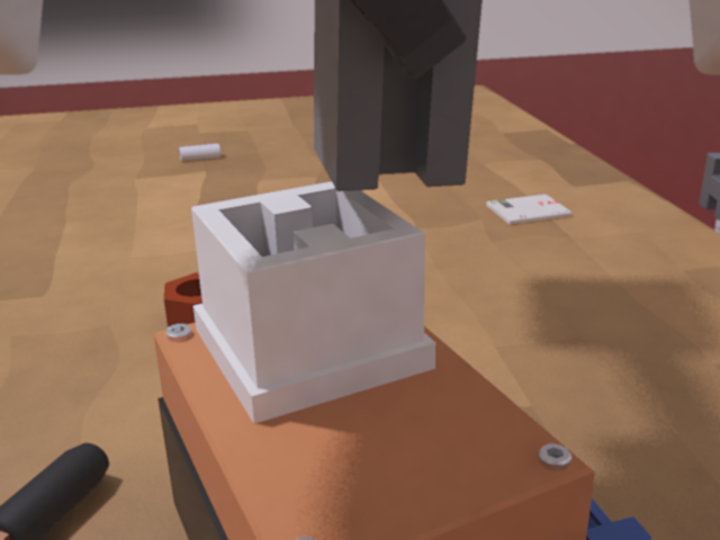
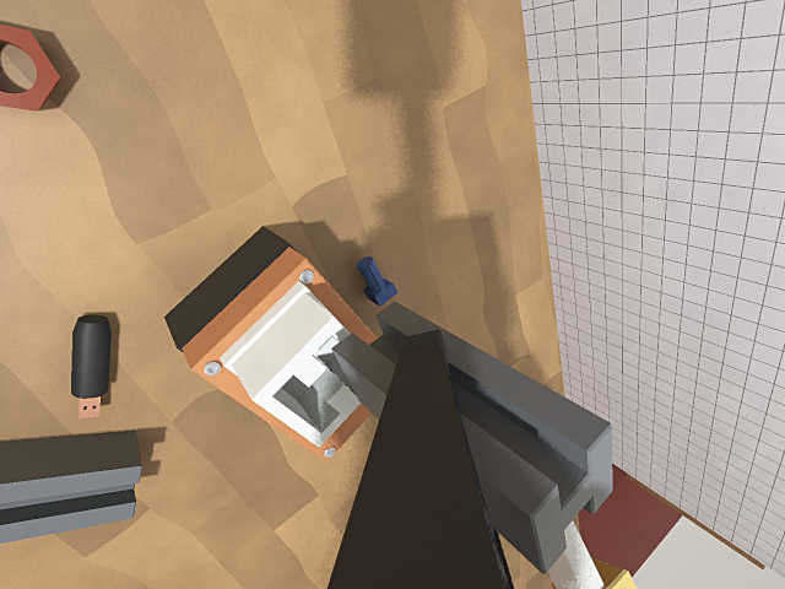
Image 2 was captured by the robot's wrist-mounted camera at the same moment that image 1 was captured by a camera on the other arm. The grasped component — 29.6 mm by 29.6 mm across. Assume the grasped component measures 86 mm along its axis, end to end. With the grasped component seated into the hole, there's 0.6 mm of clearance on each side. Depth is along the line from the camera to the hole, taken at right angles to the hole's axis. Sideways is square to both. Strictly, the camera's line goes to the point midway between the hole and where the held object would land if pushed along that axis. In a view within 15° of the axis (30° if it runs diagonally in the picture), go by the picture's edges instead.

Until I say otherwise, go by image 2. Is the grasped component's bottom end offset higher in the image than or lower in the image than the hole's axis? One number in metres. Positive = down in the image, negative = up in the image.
-0.0222

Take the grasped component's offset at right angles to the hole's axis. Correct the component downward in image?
Yes

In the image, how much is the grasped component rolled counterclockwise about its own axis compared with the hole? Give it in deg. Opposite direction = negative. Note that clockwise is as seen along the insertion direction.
-14

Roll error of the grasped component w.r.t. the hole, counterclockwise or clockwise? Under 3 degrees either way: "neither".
Clockwise

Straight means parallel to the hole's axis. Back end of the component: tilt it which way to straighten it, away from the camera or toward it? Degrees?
Toward the camera, 2°

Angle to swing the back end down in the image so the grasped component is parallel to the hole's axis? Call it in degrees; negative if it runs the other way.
2

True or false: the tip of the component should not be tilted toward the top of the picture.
False
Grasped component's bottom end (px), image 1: (385, 167)
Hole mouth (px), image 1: (302, 218)
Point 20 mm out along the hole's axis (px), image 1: (298, 133)
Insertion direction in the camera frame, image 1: [0.02, 0.91, 0.42]
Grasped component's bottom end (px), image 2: (375, 351)
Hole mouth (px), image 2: (326, 385)
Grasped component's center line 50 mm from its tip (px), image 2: (470, 422)
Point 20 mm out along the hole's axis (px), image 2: (351, 413)
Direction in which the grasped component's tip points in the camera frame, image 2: [-0.59, -0.32, 0.74]
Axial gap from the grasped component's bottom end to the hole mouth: 0.0083 m
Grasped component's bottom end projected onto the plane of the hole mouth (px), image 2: (364, 342)
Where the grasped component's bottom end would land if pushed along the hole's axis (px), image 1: (385, 200)
